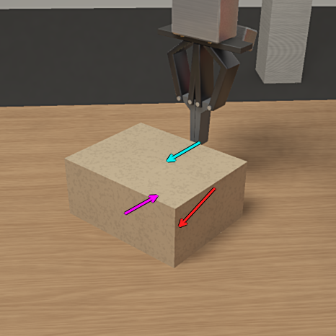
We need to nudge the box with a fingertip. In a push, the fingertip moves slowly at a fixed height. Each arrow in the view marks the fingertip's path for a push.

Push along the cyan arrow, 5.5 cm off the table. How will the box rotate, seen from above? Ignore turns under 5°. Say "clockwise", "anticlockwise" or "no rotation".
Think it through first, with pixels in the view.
The push goes from (199, 142) to (168, 160).
In the view, it goes mostly left.
The center of mass is at (155, 188). Projected to the push's height, it's at (155, 170).
The push's line passes through the center of mass.
Pushing left, through the center of mass, slides it with almost no turn.
Answer: no rotation
